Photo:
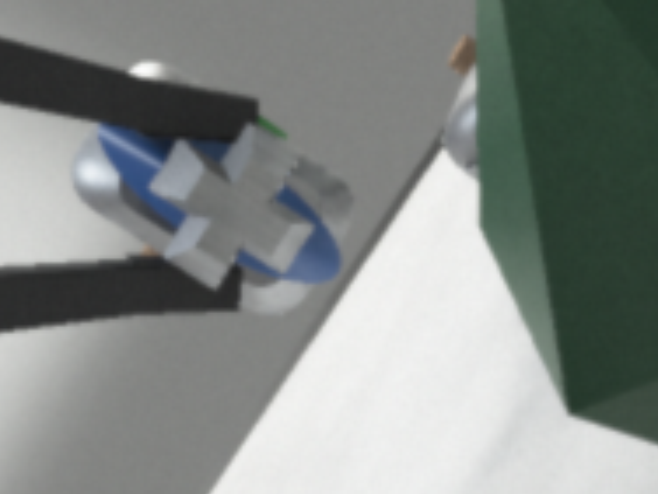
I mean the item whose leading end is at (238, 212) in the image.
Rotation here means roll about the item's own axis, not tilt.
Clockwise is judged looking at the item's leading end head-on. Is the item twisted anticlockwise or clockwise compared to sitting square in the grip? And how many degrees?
28° clockwise
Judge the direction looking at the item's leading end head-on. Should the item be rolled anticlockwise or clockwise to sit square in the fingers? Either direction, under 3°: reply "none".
anticlockwise
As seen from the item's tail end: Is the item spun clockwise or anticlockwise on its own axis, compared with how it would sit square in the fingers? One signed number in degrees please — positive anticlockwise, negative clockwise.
28
